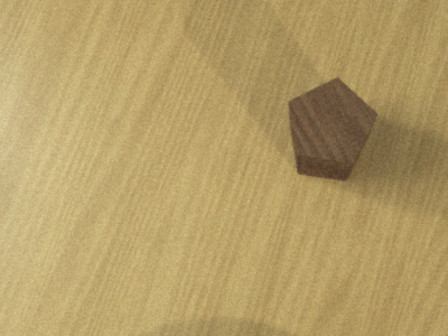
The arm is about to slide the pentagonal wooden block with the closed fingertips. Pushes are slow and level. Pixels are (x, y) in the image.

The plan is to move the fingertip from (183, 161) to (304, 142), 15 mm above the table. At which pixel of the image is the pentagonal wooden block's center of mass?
(328, 134)

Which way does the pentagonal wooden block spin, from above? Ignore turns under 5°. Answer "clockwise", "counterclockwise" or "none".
none
